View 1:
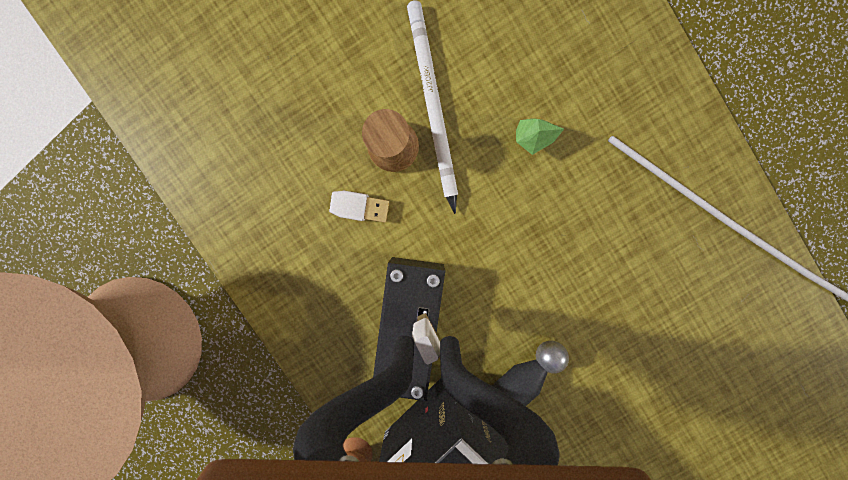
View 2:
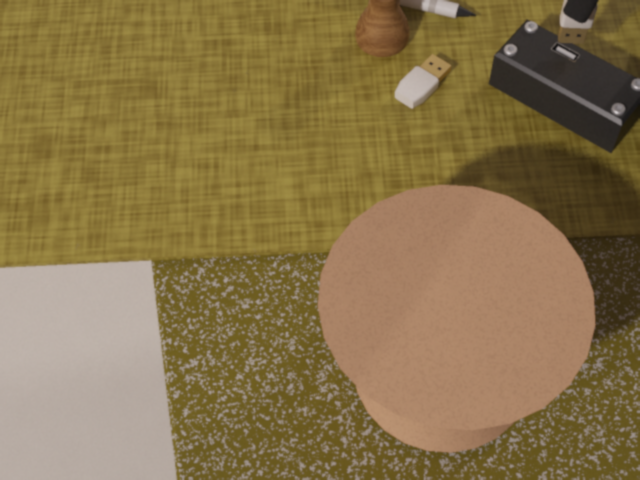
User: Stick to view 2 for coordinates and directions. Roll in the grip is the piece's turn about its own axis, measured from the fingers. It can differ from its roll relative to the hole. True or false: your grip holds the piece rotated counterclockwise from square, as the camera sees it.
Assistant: True

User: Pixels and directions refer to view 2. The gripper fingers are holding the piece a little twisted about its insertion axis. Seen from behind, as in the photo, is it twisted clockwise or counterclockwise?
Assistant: Counterclockwise

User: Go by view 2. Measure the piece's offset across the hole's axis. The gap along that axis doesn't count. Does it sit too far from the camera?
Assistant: Yes.

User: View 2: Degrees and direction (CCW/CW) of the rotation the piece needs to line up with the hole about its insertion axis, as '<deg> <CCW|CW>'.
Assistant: 34 CW

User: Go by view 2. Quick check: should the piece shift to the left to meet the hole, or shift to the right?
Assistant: It should shift to the left.

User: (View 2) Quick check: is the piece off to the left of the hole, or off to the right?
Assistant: It's off to the right.

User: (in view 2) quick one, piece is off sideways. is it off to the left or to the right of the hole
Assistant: to the right
